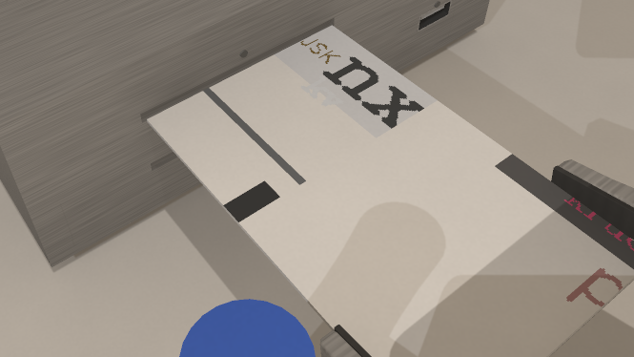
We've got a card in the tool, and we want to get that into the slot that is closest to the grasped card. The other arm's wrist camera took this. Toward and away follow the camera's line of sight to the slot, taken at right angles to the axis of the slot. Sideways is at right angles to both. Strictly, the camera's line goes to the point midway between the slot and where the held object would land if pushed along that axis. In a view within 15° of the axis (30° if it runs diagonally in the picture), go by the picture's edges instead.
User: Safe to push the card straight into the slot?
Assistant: Yes. It's lined up and straight, so push it straight in.
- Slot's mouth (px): [244, 67]
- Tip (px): [245, 70]
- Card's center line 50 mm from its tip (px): [397, 204]
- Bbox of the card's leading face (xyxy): [151, 26, 327, 119]
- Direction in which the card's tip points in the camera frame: [-0.58, -0.54, 0.61]
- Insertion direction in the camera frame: [-0.57, -0.54, 0.61]
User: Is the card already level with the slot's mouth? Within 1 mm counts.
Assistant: Yes
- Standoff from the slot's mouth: 0.3 mm
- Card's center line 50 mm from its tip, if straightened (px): [396, 205]
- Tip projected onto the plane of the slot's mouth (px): [244, 69]
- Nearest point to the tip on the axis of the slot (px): [244, 67]
